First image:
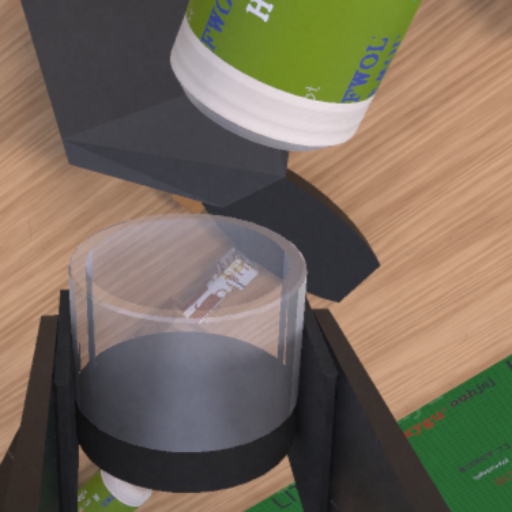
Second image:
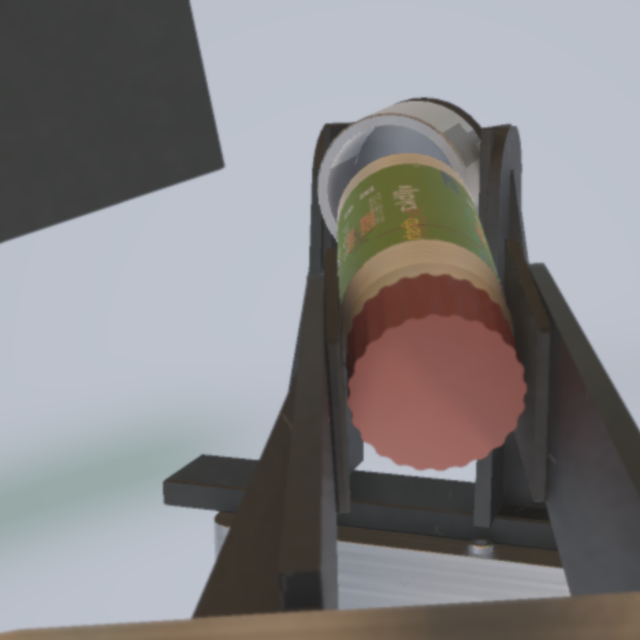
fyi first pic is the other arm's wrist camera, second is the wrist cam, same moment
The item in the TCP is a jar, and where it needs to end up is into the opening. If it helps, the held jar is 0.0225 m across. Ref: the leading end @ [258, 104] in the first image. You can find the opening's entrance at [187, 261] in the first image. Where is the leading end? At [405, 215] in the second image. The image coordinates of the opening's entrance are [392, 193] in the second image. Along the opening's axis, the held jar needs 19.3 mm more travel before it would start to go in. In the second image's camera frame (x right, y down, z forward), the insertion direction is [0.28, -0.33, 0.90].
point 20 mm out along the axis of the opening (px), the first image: [189, 101]
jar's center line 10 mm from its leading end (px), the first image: [292, 24]
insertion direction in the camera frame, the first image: [0.01, 0.85, 0.53]
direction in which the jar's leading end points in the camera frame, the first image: [-0.31, 0.72, 0.61]
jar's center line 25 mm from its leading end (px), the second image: [416, 275]
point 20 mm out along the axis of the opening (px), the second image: [358, 216]
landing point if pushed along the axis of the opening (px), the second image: [433, 193]
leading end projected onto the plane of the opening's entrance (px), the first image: [251, 258]
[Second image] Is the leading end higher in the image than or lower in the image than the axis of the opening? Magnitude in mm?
0.6 mm higher
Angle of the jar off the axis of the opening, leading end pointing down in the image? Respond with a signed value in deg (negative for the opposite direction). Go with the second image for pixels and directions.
-8
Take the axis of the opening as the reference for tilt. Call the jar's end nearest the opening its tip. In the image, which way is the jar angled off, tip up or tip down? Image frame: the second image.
Tip up
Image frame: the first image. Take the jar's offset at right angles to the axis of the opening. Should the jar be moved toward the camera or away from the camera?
toward the camera
